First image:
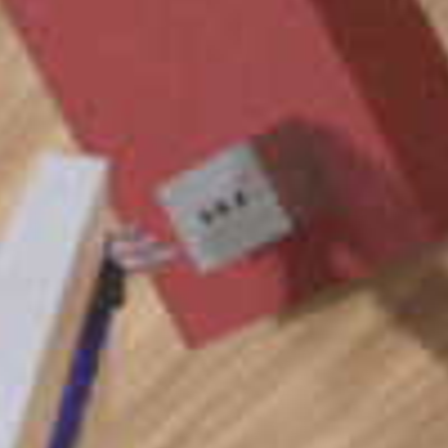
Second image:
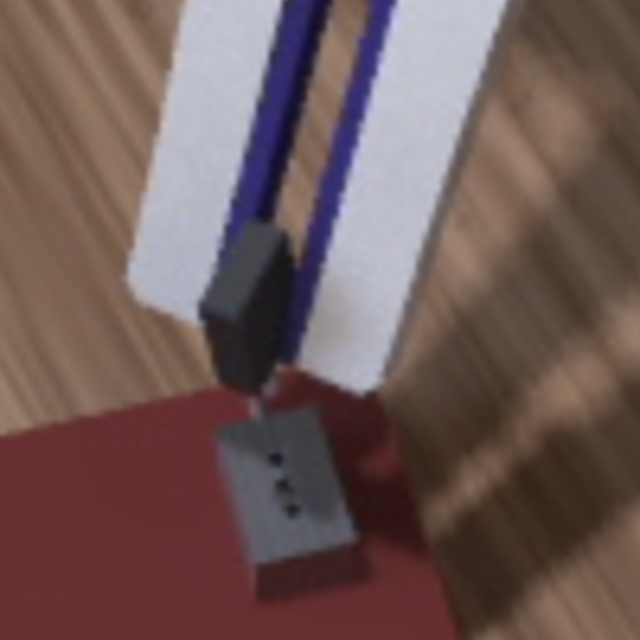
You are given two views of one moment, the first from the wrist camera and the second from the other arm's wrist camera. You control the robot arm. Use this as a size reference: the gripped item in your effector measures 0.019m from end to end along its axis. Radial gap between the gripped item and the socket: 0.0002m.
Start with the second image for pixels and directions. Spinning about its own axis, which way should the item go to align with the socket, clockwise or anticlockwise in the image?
It should go anticlockwise.
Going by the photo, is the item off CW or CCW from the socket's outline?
It's off 41° CW.
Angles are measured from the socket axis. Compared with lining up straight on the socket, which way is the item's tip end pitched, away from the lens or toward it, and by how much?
Away from the lens, 3°
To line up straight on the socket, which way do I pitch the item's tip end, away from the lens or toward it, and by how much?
Toward the lens, 3°
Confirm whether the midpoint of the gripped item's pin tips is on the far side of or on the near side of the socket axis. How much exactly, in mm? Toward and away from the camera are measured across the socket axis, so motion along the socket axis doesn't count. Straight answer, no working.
3 mm to the far side
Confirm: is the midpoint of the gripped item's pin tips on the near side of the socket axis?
no
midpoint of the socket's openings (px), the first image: (222, 208)
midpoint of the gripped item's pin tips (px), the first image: (155, 241)
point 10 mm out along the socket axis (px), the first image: (142, 249)
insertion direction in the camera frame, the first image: [0.57, -0.38, 0.73]
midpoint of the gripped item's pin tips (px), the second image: (271, 390)
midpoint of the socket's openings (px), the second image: (284, 483)
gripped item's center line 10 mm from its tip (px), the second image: (257, 328)
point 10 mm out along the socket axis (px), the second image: (281, 421)
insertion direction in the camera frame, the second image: [-0.05, 0.47, 0.88]
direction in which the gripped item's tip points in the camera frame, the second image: [0.03, 0.42, 0.91]
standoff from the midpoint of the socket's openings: 11 mm
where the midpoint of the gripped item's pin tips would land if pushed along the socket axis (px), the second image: (275, 457)
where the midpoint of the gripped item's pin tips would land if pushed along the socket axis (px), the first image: (239, 198)
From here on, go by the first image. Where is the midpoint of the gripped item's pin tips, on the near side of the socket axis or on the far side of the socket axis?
near side
